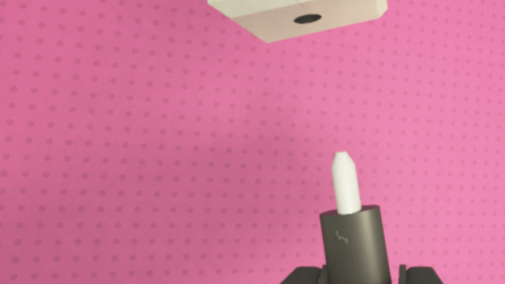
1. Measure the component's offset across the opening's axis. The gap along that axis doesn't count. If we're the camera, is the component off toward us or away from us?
away from us

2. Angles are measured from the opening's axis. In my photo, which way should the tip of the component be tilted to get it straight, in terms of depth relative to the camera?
Away from the camera

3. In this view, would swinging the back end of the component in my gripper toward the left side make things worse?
Yes

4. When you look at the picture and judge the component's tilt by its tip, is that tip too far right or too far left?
The tip is too far right.
